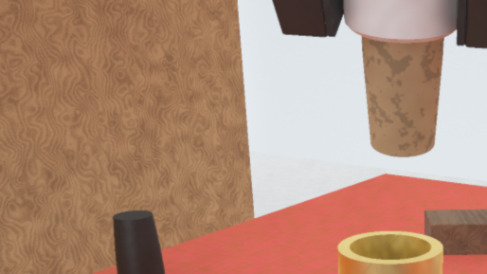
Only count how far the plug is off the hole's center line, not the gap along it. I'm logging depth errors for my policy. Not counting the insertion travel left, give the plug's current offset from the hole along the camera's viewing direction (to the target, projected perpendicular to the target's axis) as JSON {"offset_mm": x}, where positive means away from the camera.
{"offset_mm": 14.9}
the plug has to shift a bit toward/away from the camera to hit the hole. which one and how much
toward, 14.9 mm
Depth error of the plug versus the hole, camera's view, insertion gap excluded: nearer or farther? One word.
farther
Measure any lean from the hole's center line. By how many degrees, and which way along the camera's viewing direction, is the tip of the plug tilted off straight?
17° away from the camera
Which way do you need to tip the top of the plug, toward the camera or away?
away
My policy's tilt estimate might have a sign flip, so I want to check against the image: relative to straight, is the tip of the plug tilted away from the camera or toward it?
The tip is tilted away from the camera.
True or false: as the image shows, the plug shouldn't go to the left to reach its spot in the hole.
False
